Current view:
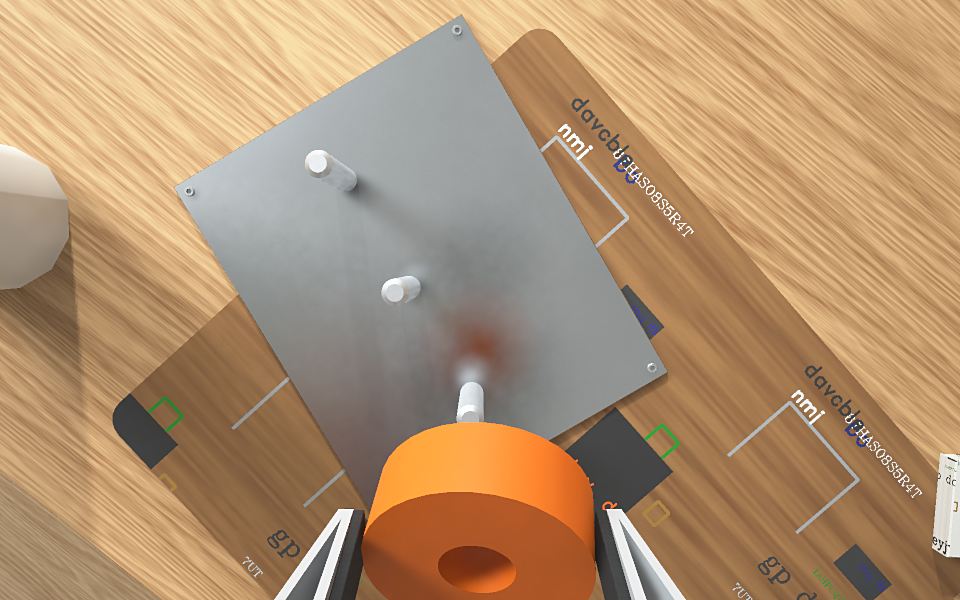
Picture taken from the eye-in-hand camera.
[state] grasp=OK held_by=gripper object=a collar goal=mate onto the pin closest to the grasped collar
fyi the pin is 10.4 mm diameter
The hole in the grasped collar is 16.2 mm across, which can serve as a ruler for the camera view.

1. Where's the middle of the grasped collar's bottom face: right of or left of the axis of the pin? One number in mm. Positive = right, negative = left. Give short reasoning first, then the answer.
Leading end at (485, 498), pin at (470, 419)
Gap along the axis ≈ 98.3 mm
Pushed straight on, it lands at (483, 406)
Its miss has a component of 13.3 px right
Scale that way ≈ 2.68 px/mm
Offset = 13.3 / 2.68 = 5.0 mm
Answer: 5.0
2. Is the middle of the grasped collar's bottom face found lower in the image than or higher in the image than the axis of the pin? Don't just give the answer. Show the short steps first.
Leading end at (485, 498), pin at (470, 419)
Gap along the axis ≈ 98.3 mm
Pushed straight on, it lands at (483, 406)
Its miss has a component of 13.1 px up in the image
Scale that way ≈ 2.65 px/mm
Offset = 13.1 / 2.65 = 4.9 mm
Answer: higher
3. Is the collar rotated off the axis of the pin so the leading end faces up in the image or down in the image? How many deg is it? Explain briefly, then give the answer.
Leading end at (485, 498)
10 mm back along its center line: (481, 535)
If it were straight, that would be at (486, 514)
The difference has a component of 23.8 px down in the image
At about 4.56 px/mm, that's 23.8 / 4.56 = 5.2 mm
Its tail end leans asin(5.2 / 10) = 31° that way, so its leading end points up in the image
Answer: up, 31°
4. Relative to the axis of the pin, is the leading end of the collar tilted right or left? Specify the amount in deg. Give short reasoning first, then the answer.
Leading end at (485, 498)
10 mm back along its center line: (481, 535)
If it were straight, that would be at (486, 514)
The difference has a component of 5.0 px left
At about 4.65 px/mm, that's 5.0 / 4.65 = 1.1 mm
Its tail end leans asin(1.1 / 10) = 6° that way, so its leading end points right
Answer: right, 6°
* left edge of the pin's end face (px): (461, 419)
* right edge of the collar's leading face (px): (592, 507)
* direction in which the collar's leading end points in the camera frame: [0.11, -0.57, 0.82]
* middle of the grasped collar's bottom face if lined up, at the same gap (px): (464, 519)
